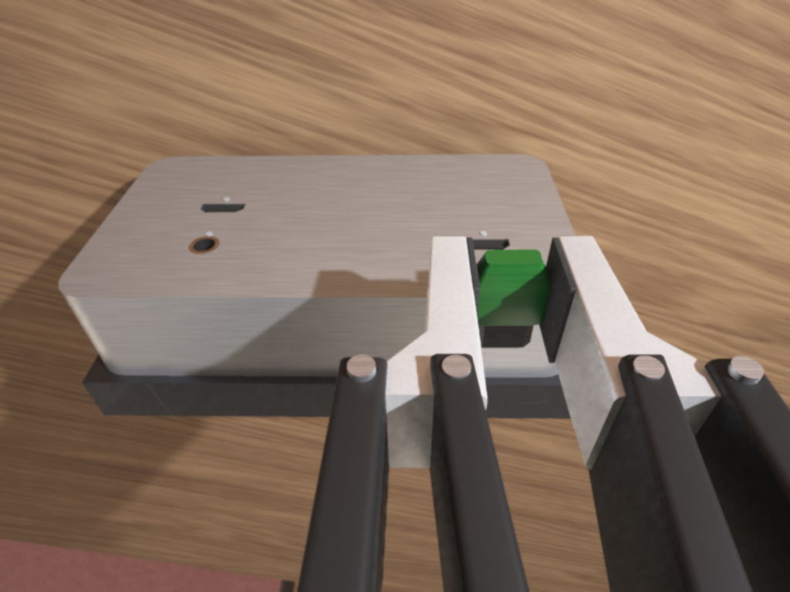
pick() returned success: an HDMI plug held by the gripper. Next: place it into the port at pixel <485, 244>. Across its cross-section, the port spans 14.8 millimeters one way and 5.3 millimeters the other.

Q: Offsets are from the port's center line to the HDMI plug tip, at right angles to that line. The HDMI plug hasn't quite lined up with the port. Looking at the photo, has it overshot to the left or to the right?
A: It has overshot to the right.
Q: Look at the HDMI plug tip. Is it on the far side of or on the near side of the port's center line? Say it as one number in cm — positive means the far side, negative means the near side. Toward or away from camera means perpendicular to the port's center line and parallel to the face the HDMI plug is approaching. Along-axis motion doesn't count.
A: -3.97
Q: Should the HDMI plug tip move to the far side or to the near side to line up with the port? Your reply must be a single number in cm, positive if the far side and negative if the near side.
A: 3.97
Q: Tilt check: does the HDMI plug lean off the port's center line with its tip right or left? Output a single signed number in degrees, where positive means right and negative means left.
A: 1
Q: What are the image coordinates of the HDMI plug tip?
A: (501, 341)
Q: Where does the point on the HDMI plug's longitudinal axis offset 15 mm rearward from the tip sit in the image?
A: (507, 296)
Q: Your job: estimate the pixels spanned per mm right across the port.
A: 3.3
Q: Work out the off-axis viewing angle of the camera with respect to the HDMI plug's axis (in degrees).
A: 44
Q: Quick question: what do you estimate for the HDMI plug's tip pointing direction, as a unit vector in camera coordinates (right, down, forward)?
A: [0.04, 0.75, 0.66]
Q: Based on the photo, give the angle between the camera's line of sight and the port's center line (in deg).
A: 54
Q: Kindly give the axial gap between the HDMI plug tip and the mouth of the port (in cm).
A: 0.03
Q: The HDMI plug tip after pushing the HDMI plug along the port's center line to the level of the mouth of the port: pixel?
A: (500, 342)
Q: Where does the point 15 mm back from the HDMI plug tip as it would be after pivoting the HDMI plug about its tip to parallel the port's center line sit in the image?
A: (509, 296)
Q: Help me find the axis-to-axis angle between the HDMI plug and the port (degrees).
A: 1
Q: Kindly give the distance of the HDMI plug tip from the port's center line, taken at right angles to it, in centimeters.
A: 4.05
